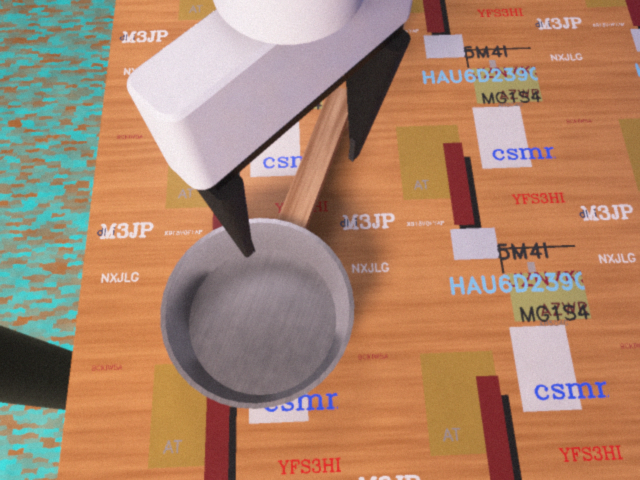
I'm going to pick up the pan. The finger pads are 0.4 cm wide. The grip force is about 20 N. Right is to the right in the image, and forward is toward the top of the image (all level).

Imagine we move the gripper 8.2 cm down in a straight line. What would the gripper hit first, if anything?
Nothing
